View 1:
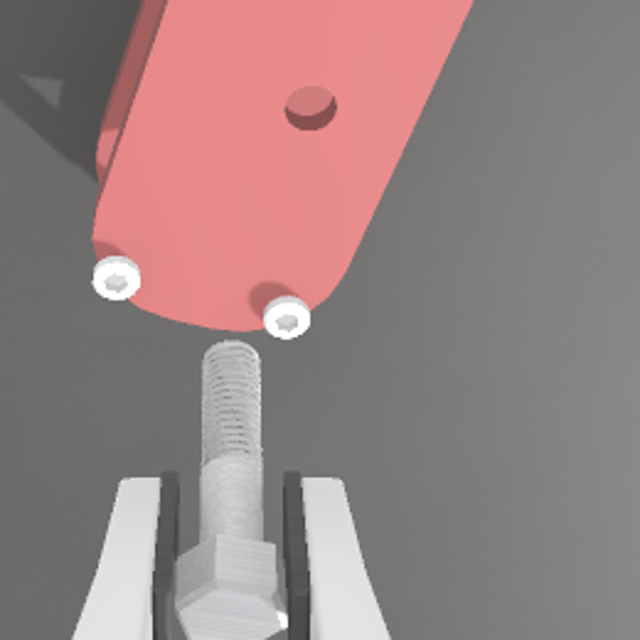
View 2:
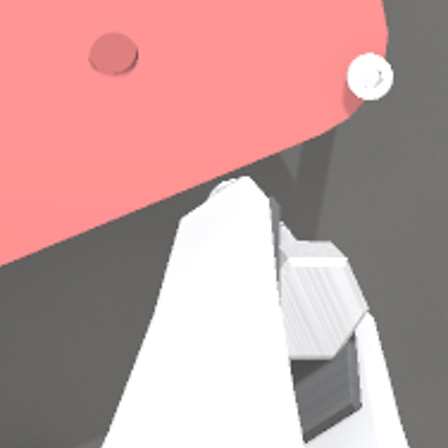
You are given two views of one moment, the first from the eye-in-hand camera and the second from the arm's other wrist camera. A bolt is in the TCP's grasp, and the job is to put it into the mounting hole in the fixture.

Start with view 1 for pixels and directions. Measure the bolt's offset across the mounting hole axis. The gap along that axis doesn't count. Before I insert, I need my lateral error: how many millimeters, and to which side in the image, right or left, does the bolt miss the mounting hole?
13.0 mm, left
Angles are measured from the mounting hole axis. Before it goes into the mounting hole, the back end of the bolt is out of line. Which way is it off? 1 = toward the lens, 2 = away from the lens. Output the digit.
2
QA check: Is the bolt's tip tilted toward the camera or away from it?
The tip is tilted 5° toward the camera.
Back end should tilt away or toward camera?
toward
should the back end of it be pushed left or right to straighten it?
right
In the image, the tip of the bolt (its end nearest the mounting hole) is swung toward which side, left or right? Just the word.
right
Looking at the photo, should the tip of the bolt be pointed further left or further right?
It should be pointed further left.
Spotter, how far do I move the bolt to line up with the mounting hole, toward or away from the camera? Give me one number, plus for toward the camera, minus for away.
+2.0 mm
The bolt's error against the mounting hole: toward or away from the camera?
Away
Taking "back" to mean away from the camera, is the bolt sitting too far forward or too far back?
too far back
